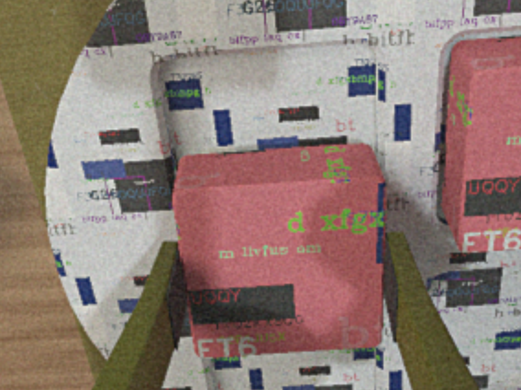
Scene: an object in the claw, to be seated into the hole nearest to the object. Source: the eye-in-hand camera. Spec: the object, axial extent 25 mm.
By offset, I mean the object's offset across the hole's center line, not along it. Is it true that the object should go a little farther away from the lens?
No
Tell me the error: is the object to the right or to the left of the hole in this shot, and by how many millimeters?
To the right, 1.1 millimeters
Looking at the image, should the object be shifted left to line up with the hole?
Yes
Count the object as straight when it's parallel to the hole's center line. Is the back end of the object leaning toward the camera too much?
Yes
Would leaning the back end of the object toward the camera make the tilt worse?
Yes
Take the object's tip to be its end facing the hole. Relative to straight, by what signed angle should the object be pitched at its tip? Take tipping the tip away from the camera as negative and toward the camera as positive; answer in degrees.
+4°
